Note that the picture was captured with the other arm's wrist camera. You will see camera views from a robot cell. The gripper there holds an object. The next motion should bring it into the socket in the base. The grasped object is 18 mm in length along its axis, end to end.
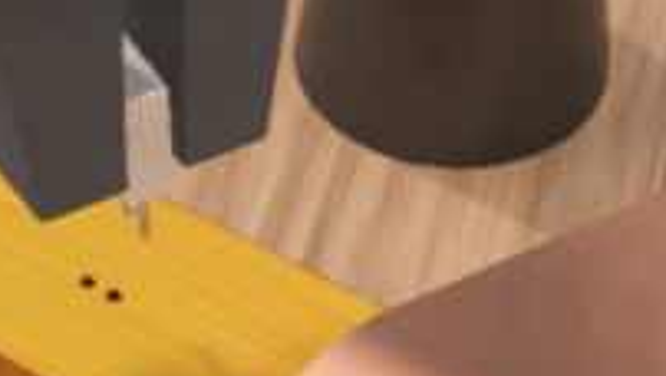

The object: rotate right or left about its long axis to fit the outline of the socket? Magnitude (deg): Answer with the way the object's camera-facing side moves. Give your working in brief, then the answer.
Across its leading end, its midline runs from (130, 224) to (141, 219)
Matched to the socket, that would run from (132, 226) to (139, 217)
So it's rolled about 24° left
Answer: 24° right
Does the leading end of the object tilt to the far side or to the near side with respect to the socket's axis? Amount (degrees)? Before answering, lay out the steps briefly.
If it were straight, the object would be seen about 42° from end-on
It's seen about 36° from end-on
Its top leans 42 - 36 = 6° to the near side, so its leading end points to the far side
Answer: 6° to the far side
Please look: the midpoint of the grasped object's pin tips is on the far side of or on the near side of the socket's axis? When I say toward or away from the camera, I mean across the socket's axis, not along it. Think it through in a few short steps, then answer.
Leading end at (136, 222), socket at (101, 288)
Gap along the axis ≈ 9.7 mm
Pushed straight in, it lands at (140, 304)
Its miss has a component of 19.3 px to the near side
Scale that way ≈ 9.66 px/mm
Offset = 19.3 / 9.66 = 2.0 mm
Answer: near side
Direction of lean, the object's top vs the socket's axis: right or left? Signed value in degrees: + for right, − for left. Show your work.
Leading end at (136, 222)
10 mm back along its center line: (129, 141)
If it were straight, that would be at (131, 129)
The difference has a component of 2.8 px left
At about 13.81 px/mm, that's 2.8 / 13.81 = 0.2 mm
Its top leans asin(0.2 / 10) = 1° that way, so its leading end points right
Answer: -1
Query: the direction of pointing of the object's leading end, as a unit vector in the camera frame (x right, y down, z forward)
[0.00, 0.61, 0.79]
